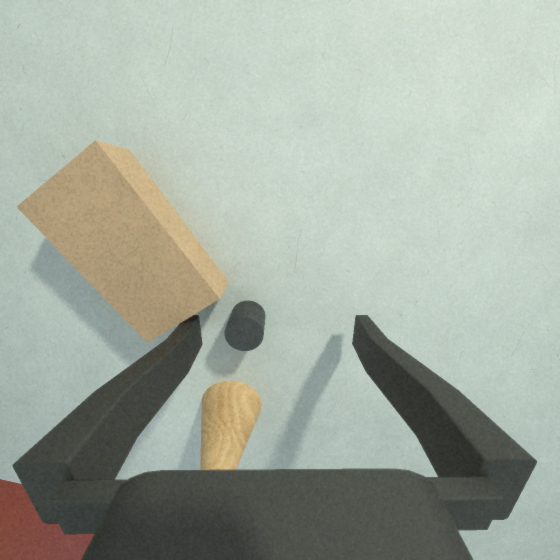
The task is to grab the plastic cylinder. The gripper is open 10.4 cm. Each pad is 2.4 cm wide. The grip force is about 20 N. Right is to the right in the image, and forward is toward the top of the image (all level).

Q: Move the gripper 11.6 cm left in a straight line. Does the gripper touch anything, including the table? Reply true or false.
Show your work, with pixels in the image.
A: Path of the gripper's tip: [277, 330] to [105, 330]
Height above the table: 1.6 cm to 1.6 cm
After 0.1 cm, a finger hits the box at [175, 325].
Answer: true
